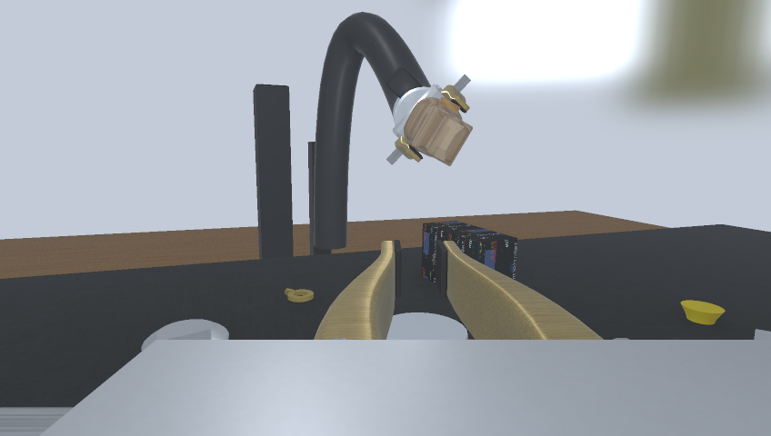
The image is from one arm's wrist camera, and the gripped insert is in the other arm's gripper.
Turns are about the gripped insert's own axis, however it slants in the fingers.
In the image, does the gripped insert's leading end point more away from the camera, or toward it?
toward
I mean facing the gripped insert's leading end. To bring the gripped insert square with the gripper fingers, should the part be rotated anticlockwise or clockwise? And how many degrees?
clockwise, 14.1 degrees
